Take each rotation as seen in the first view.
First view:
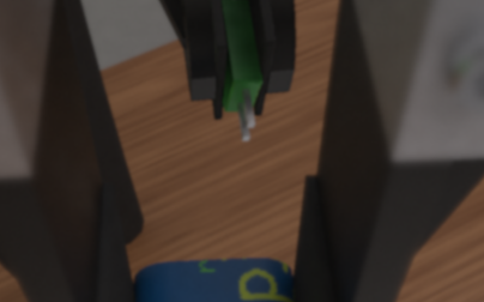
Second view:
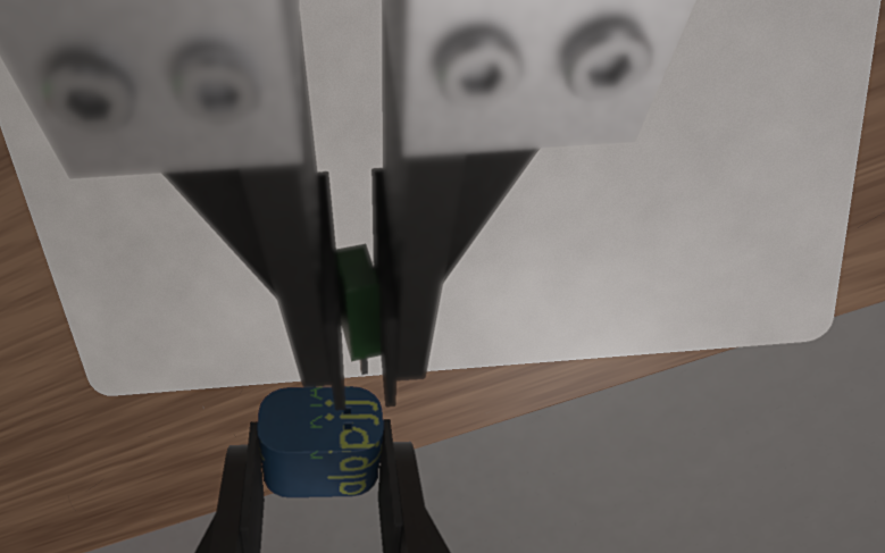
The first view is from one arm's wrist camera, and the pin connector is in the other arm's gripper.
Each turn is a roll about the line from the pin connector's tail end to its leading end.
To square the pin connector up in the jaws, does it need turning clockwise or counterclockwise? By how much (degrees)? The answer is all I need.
10° counterclockwise
